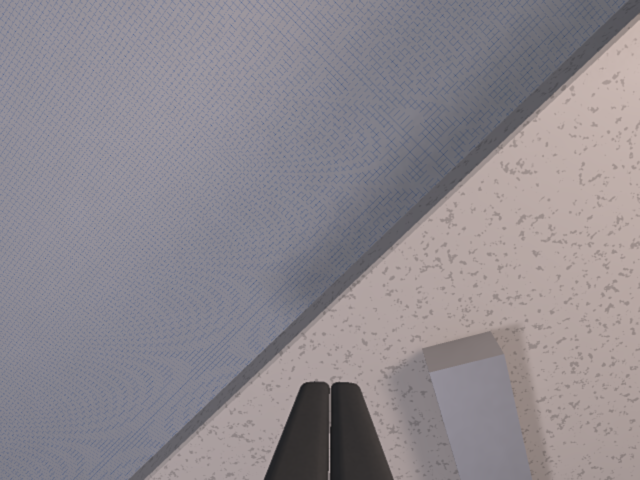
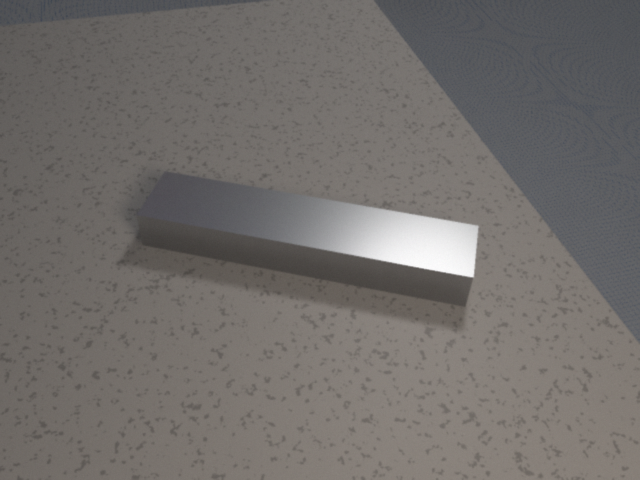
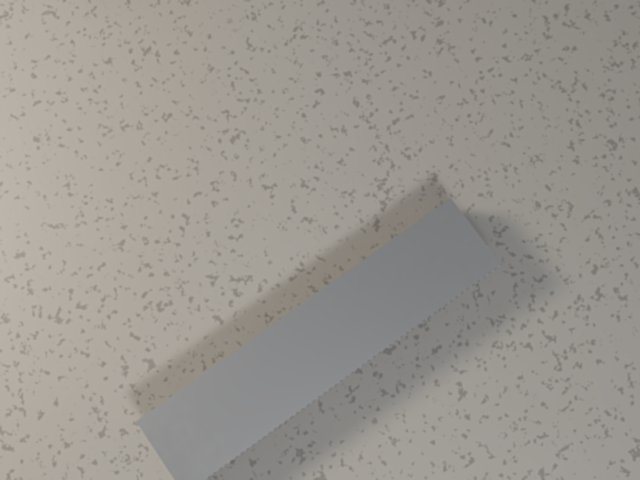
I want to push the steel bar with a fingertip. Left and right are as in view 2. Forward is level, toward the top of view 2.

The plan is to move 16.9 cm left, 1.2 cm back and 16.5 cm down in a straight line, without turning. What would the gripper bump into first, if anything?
The steel bar
